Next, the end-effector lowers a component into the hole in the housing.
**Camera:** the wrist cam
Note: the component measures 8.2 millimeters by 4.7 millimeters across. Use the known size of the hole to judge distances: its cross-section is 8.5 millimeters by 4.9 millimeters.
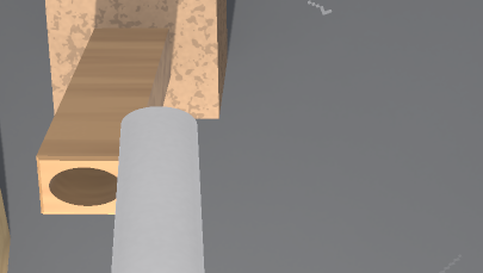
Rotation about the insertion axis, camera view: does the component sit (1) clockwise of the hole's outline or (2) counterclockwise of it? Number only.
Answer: 1

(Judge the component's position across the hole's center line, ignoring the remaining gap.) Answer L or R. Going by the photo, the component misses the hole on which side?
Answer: R

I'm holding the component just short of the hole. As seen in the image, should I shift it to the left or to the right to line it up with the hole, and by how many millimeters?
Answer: To the left, 5.8 mm

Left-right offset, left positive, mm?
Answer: -5.8 mm

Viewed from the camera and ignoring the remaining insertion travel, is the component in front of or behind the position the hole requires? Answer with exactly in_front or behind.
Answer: in_front

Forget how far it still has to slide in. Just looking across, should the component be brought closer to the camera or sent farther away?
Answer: farther away

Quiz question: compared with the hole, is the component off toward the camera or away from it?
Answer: Toward it

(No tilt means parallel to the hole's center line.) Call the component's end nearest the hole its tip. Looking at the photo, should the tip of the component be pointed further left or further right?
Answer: It should be pointed further right.

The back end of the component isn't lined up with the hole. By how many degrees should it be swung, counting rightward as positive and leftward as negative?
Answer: -6.7°

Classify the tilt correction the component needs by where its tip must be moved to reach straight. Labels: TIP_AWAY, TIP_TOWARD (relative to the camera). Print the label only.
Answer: TIP_AWAY

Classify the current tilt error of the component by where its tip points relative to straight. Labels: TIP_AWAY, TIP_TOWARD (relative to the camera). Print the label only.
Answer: TIP_TOWARD

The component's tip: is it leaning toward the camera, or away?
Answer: toward
